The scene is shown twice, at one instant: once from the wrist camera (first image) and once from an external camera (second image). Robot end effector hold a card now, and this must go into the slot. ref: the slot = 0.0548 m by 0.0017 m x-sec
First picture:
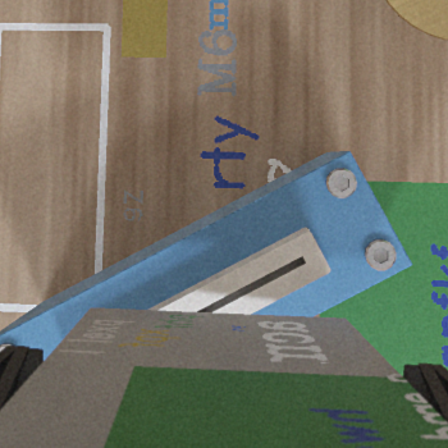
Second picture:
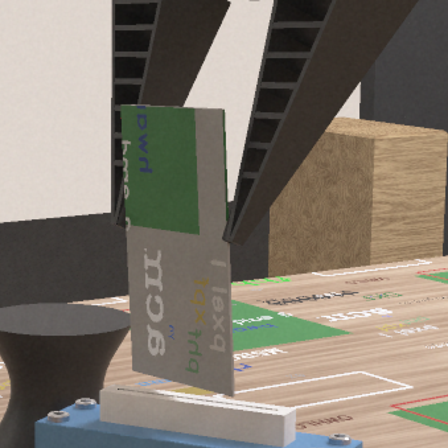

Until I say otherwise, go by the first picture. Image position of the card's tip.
[217, 314]
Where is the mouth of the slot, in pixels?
[193, 317]
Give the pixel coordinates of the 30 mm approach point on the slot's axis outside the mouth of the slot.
[180, 353]
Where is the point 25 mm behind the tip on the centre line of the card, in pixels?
[219, 340]
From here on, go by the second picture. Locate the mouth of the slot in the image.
[196, 399]
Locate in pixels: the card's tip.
[181, 383]
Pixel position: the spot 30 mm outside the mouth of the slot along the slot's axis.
[198, 304]
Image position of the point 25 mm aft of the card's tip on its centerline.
[178, 304]
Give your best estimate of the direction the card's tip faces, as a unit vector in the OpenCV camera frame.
[0.04, 0.98, 0.17]
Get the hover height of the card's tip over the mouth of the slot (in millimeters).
4.1
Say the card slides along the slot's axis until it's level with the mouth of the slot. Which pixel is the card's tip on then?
[181, 396]
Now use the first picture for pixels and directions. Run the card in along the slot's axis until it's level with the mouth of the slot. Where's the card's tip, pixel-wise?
[218, 310]
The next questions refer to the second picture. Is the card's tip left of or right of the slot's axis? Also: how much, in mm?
4.6 mm left
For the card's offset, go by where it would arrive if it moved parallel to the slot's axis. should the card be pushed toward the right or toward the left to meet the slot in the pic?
toward the right
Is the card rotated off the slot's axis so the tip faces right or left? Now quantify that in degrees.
3° right
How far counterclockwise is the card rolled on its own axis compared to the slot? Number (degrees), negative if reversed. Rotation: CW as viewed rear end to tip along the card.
-30
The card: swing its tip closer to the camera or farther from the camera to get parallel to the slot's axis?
Farther
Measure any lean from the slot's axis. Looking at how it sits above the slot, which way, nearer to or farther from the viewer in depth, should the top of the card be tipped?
Toward the viewer
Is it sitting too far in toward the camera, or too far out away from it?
Too far out away from it
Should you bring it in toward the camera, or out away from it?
In toward the camera
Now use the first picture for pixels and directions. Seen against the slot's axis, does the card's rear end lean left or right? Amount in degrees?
3° right
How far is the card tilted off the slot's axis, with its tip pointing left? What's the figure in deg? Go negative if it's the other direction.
+3
